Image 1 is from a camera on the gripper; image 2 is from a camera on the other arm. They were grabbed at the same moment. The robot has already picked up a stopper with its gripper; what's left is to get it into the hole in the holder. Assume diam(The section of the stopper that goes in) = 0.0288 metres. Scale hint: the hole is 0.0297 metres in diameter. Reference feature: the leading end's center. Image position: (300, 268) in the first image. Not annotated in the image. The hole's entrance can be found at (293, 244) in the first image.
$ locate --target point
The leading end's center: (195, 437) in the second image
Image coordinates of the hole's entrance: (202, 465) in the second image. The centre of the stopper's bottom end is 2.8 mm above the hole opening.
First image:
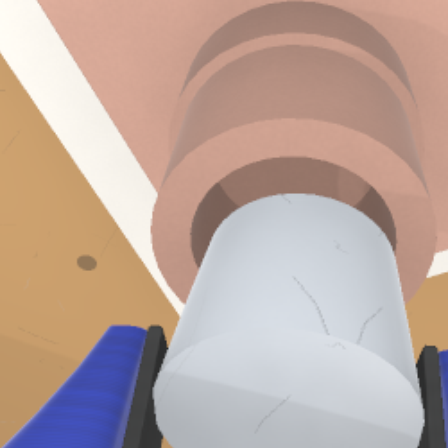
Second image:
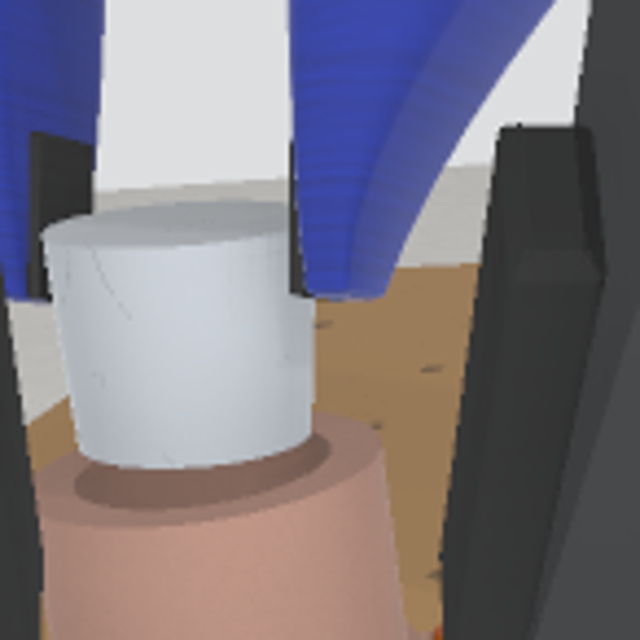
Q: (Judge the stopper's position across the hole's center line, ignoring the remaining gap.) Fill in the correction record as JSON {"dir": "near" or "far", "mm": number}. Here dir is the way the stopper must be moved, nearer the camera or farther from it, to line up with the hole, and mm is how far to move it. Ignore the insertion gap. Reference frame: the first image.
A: {"dir": "near", "mm": 2.0}
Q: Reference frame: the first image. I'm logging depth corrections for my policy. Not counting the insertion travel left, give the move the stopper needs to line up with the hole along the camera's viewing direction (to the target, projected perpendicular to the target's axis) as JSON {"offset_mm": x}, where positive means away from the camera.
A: {"offset_mm": -2.0}
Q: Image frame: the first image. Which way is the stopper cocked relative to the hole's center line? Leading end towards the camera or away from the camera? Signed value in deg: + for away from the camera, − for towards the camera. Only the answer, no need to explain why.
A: -4
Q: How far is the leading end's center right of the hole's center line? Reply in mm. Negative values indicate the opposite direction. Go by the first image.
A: +1.2
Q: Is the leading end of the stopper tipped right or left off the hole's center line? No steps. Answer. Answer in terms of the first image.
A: right
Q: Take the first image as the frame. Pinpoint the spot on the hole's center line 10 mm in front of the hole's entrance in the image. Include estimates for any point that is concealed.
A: (291, 292)
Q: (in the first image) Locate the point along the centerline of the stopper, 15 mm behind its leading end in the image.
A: (292, 352)
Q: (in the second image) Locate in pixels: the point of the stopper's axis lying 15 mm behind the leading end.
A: (185, 307)
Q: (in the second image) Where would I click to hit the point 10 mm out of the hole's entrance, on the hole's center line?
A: (188, 381)
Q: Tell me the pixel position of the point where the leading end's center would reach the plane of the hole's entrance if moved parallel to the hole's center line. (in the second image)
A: (198, 460)
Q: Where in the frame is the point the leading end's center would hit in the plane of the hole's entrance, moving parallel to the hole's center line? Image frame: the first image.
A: (301, 255)
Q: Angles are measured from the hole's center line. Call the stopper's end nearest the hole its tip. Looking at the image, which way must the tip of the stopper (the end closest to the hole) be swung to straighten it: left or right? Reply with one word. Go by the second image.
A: right
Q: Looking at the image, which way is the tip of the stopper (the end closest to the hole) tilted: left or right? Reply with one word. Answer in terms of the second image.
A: left
